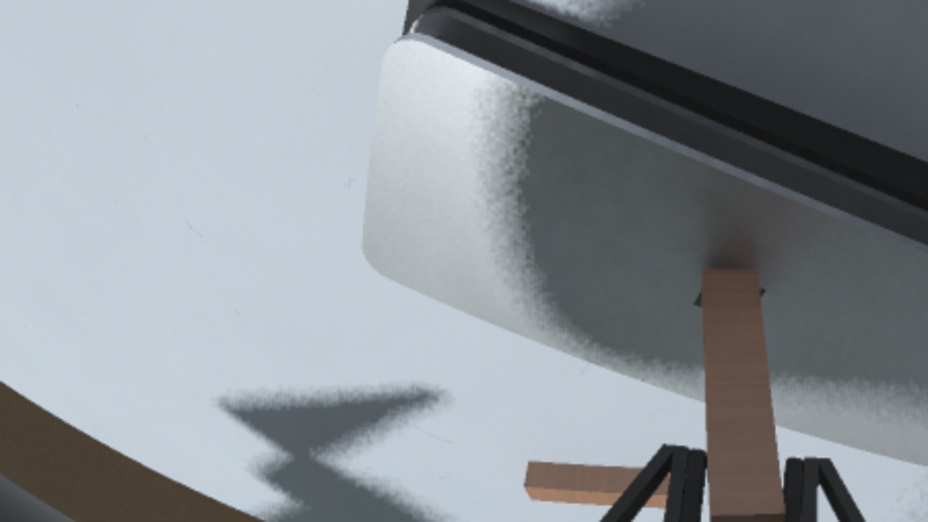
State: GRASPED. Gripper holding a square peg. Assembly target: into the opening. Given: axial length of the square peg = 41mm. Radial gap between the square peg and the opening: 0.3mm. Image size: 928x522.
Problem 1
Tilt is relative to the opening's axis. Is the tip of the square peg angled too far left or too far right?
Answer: Too far left
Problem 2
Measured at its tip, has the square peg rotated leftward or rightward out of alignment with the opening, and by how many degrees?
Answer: Leftward, 8°
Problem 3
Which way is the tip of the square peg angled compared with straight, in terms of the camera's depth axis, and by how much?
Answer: Away from the camera, 4°
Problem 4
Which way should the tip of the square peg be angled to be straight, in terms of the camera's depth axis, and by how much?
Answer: Toward the camera, 4°
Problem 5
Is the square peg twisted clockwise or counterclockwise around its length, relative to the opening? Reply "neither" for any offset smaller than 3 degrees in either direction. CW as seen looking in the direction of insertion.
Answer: counterclockwise
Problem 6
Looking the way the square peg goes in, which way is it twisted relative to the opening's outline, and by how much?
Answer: Counterclockwise, 22°
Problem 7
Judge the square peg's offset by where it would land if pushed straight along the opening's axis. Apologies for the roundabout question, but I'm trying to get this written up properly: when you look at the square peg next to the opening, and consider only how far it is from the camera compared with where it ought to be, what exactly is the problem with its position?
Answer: It's too close to the camera
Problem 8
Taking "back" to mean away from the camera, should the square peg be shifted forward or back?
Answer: back
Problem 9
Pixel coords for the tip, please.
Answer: (729, 289)
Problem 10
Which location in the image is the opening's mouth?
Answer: (729, 297)
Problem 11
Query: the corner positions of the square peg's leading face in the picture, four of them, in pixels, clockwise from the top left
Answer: (702, 269), (757, 269), (755, 308), (702, 308)
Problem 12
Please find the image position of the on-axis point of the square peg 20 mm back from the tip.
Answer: (736, 391)
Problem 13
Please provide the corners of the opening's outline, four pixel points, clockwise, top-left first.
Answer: (713, 269), (766, 289), (743, 322), (692, 304)
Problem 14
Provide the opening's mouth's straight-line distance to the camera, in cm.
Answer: 11.7 cm
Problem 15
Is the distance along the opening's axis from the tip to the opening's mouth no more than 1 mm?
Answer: yes
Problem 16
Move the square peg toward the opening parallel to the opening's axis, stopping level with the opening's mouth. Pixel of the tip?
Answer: (729, 284)
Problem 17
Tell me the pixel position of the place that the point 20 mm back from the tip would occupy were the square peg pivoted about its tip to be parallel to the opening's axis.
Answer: (713, 396)
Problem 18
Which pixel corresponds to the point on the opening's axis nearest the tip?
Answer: (728, 301)
